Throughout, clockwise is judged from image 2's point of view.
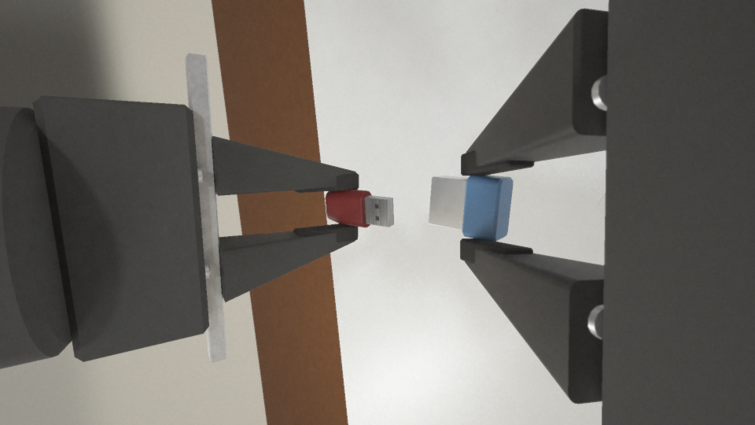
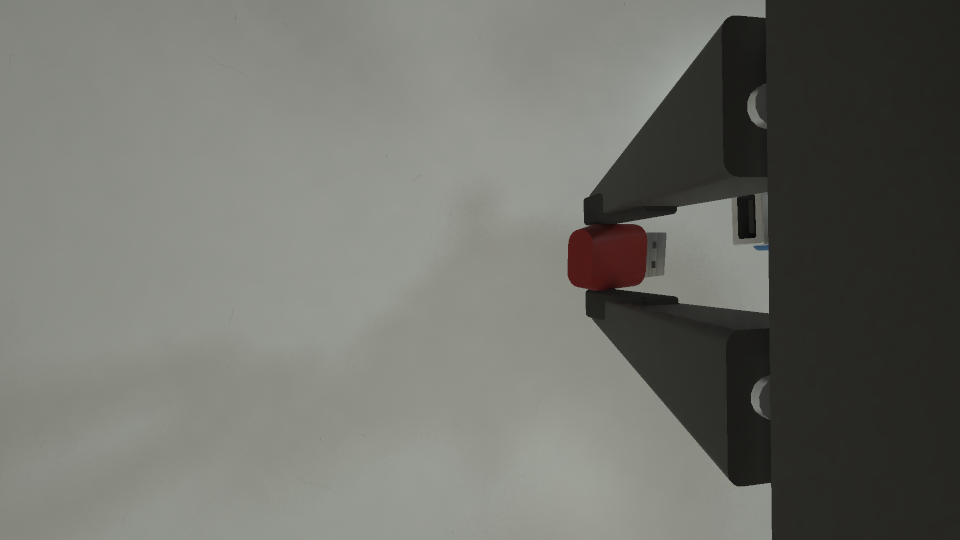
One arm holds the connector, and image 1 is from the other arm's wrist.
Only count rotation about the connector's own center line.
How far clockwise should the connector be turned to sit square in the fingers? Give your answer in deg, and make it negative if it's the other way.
-6
